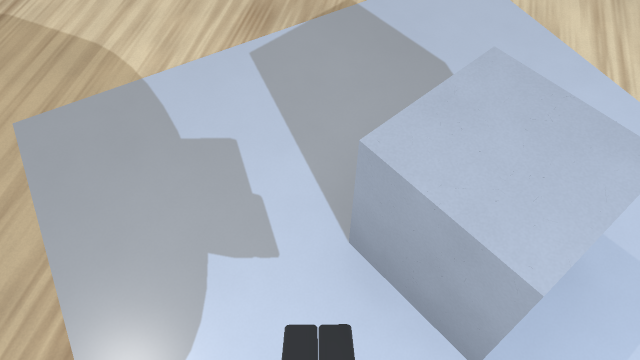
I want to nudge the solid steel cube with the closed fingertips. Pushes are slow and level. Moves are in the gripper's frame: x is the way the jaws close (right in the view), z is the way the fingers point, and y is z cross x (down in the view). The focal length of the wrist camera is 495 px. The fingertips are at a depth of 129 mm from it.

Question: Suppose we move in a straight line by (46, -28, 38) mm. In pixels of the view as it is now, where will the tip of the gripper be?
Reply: (461, 194)

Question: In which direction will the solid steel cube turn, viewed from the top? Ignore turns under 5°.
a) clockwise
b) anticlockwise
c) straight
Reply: a

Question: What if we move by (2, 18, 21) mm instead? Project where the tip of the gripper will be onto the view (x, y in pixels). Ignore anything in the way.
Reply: (325, 351)

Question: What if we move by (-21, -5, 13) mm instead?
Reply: (242, 303)
